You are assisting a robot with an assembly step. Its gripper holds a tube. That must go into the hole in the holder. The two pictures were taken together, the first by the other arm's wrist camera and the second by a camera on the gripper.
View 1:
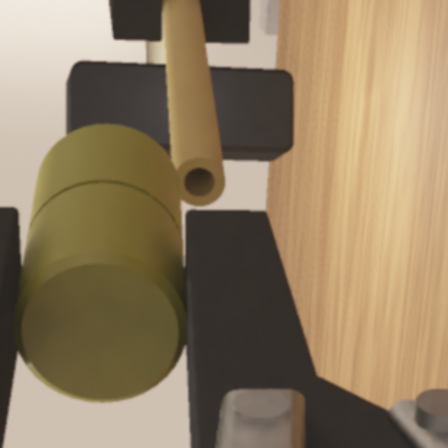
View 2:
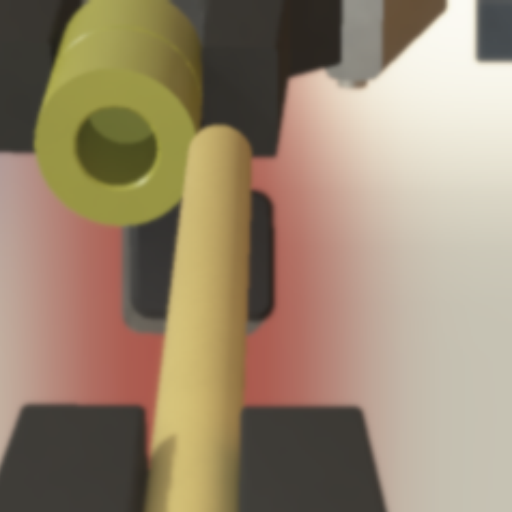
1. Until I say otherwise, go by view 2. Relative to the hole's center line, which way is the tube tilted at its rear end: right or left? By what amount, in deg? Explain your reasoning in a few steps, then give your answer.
Tip at x=220, y=156
50 mm back along its center line: x=207, y=315
If it were straight, that would be at x=211, y=327
The difference has a component of 5.7 px left
At about 11.49 px/mm, that's 5.7 / 11.49 = 0.5 mm
Its rear end leans asin(0.5 / 50) = 1° that way, so its tip points right
So: 1° left
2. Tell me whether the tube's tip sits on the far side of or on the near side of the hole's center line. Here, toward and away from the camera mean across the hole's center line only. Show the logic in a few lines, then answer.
Tip at x=220, y=156, hole at x=116, y=148
Gap along the axis ≈ 7.2 mm
Pushed straight in, it lands at x=221, y=137
Its miss has a component of 27.4 px to the near side
Scale that way ≈ 8.78 px/mm
Offset = 27.4 / 8.78 = 3.1 mm
So: near side
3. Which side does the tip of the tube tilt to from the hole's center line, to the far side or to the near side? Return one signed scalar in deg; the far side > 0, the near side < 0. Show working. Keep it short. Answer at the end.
Tip at x=220, y=156
50 mm back along its center line: x=207, y=315
If it were straight, that would be at x=211, y=327
The difference has a component of 11.2 px to the near side
At about 10.64 px/mm, that's 11.2 / 10.64 = 1.1 mm
Its rear end leans asin(1.1 / 50) = 1° that way, so its tip points to the far side
So: 1
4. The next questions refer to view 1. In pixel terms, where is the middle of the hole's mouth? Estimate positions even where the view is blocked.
x=108, y=191
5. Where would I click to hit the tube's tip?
x=199, y=182
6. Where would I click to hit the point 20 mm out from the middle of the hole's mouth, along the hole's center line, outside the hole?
x=112, y=134
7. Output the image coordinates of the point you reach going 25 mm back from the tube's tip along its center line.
x=193, y=119
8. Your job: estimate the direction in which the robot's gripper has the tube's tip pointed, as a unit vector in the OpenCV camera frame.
[0.13, 0.48, -0.87]
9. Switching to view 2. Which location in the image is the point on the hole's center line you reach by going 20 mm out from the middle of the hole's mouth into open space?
x=105, y=206
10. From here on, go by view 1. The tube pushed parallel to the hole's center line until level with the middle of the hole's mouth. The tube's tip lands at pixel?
x=201, y=204
